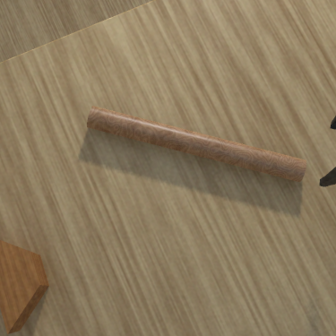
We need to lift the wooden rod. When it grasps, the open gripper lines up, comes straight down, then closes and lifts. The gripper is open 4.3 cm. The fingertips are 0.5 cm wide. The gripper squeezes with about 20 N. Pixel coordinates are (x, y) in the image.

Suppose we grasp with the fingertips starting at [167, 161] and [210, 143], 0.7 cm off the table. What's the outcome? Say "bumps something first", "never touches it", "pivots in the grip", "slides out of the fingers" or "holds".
bumps something first
